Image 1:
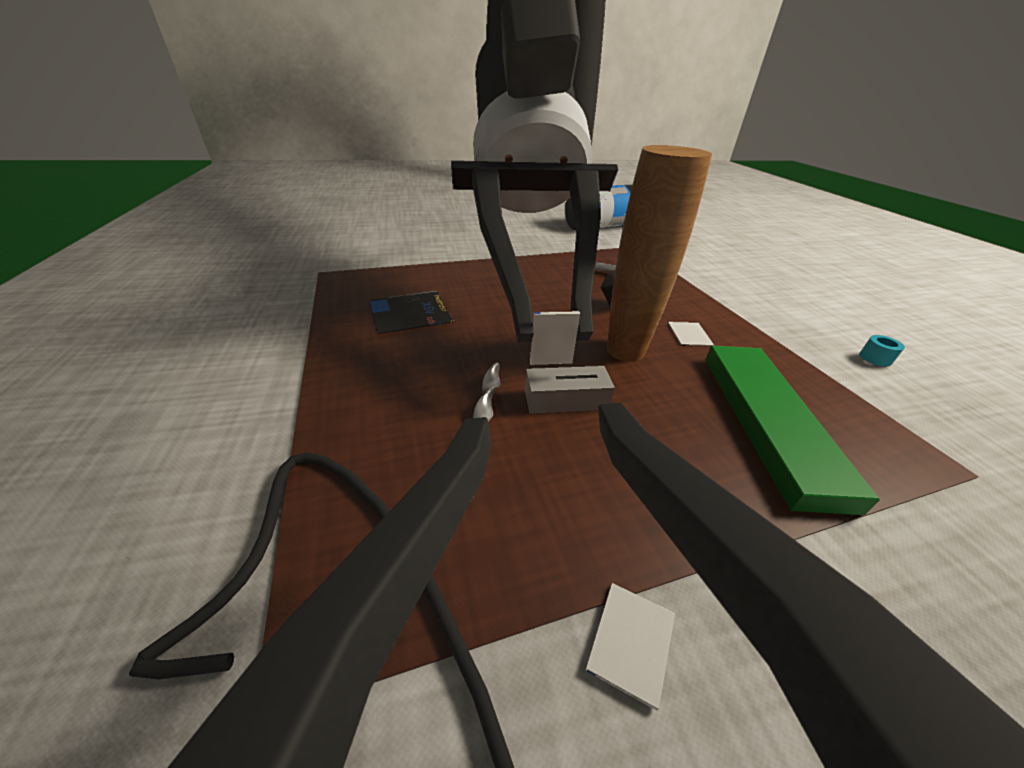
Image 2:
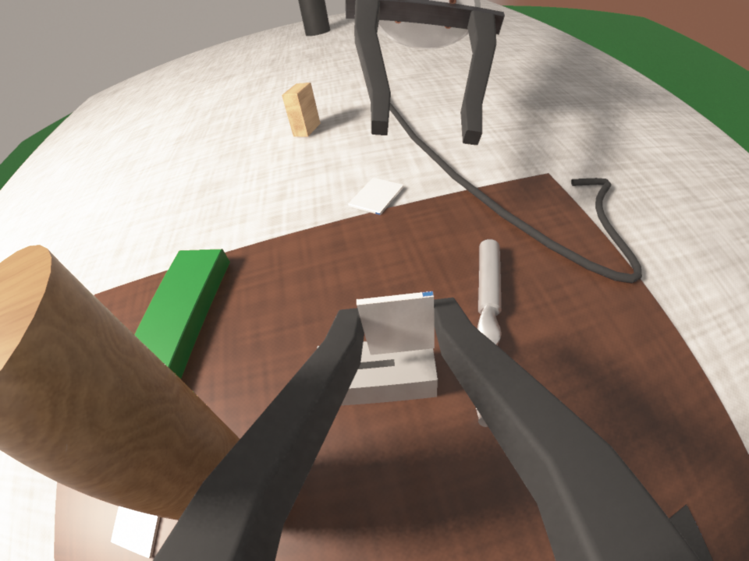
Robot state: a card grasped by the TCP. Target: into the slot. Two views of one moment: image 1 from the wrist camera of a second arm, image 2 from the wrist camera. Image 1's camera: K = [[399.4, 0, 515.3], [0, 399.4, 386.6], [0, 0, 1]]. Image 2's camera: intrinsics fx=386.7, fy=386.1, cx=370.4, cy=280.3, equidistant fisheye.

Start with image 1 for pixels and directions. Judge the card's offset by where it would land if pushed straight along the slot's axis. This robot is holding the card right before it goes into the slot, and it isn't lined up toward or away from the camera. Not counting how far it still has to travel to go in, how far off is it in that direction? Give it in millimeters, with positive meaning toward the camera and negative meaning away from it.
+4.2 mm

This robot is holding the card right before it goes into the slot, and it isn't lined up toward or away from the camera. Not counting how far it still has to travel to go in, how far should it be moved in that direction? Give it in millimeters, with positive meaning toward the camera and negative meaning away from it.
-4.2 mm

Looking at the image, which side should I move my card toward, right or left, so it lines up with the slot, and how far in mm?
Right, 15.7 mm
